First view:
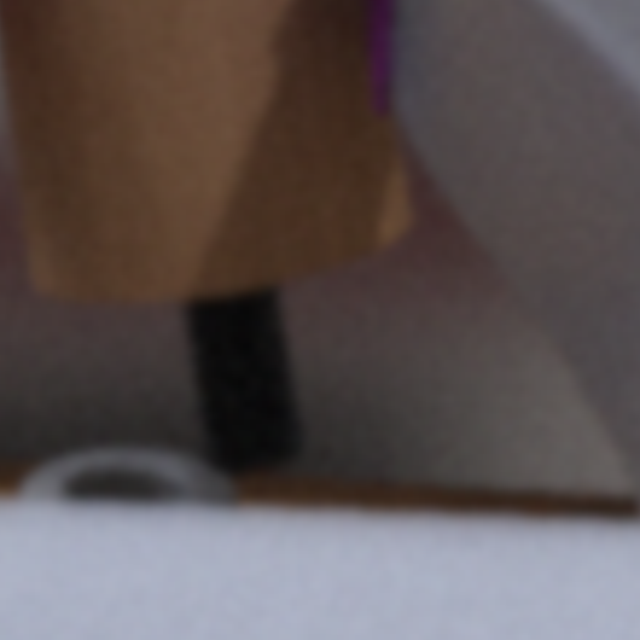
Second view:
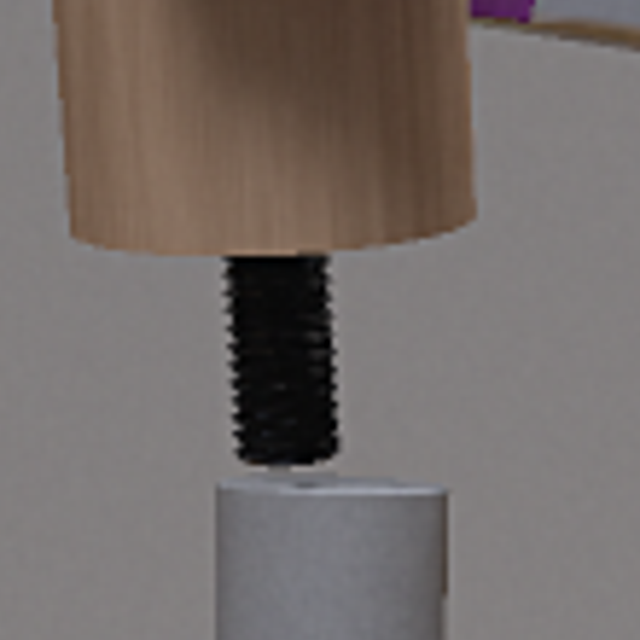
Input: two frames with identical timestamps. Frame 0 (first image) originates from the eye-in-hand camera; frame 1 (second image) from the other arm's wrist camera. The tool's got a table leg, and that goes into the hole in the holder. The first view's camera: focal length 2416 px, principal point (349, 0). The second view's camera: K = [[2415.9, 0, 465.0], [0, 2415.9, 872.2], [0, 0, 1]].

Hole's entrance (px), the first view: (129, 489)
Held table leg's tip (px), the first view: (256, 459)
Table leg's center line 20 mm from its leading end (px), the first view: (215, 204)
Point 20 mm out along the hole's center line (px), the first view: (139, 231)
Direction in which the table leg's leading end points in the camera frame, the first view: [0.15, 0.98, 0.13]
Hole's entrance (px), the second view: (333, 481)
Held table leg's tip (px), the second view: (287, 454)
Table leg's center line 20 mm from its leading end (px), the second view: (271, 172)
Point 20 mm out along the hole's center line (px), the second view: (338, 183)
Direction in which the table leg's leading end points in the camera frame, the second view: [0.03, 0.91, 0.41]
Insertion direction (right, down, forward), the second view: [-0.03, 0.98, 0.22]
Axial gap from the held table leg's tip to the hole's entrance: 1.3 mm
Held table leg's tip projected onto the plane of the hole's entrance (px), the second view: (287, 472)
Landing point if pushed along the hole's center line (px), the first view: (255, 475)
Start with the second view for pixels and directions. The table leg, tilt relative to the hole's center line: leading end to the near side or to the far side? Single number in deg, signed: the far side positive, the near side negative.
11
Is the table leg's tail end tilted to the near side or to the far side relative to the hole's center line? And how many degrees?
Near side, 11°
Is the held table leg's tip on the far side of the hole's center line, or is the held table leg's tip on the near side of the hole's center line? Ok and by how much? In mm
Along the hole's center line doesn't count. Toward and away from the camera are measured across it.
Far side, 9.4 mm
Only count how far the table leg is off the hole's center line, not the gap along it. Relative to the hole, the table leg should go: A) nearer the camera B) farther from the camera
A
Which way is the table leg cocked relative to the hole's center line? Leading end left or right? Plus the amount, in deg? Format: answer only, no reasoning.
Right, 4°
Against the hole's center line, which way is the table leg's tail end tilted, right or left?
Left
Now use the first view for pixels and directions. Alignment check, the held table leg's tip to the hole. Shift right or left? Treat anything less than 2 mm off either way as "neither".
Left
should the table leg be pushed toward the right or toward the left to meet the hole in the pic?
toward the left
